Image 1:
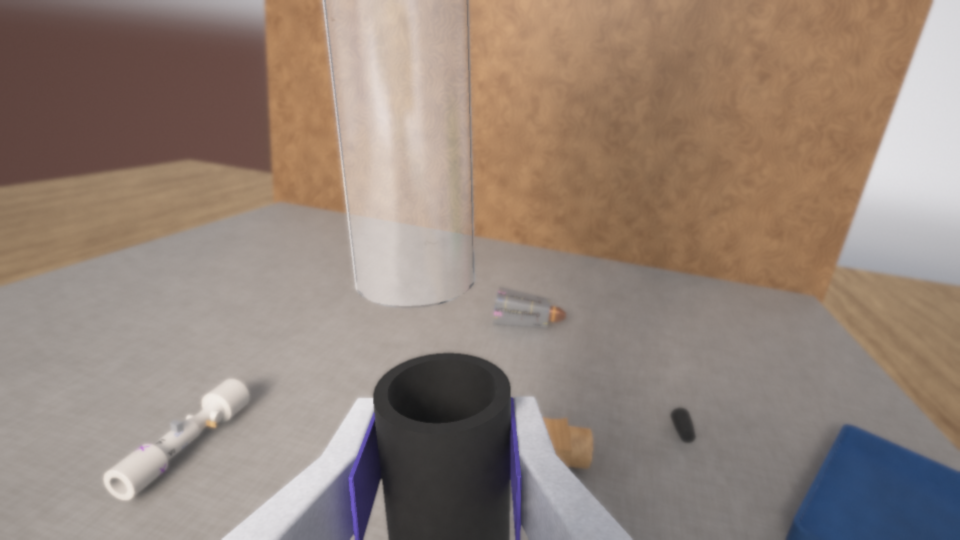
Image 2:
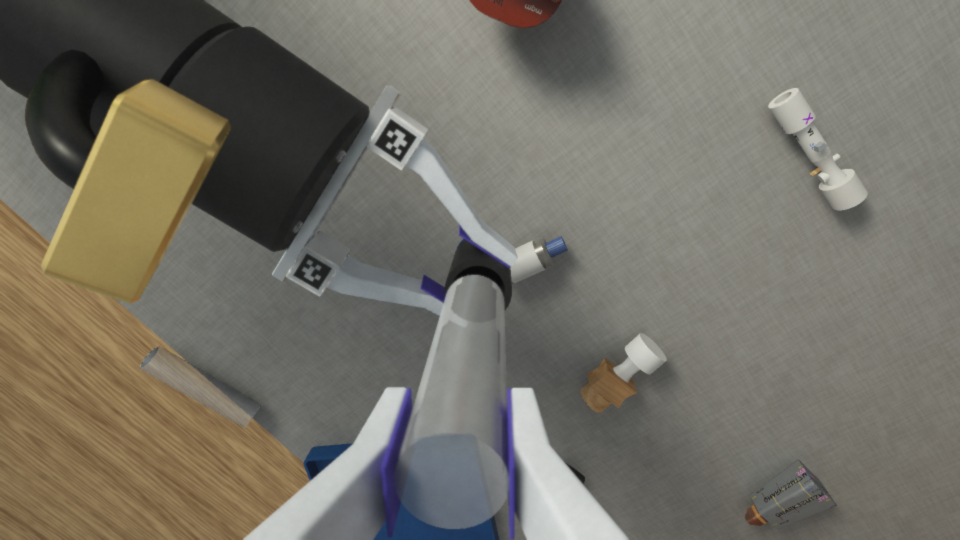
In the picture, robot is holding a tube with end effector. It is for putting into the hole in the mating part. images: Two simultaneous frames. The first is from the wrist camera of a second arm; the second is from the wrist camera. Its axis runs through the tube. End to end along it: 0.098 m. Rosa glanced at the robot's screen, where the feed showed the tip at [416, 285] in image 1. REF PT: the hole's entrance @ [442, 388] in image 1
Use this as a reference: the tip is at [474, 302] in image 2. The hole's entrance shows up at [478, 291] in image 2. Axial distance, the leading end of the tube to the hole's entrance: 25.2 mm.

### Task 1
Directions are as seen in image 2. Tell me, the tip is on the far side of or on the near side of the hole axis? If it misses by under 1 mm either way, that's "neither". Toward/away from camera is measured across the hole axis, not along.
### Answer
near side
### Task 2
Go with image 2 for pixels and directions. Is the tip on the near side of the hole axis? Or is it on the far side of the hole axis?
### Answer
near side
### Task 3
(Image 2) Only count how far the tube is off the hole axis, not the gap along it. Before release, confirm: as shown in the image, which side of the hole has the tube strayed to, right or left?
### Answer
Left
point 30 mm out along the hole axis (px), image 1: [435, 255]
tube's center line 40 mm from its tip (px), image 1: [401, 56]
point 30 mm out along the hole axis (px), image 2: [475, 318]
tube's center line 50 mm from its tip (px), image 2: [466, 364]
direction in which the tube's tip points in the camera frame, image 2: [0.03, -0.29, 0.96]
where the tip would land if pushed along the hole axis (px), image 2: [477, 281]
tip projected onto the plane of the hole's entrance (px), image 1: [423, 396]
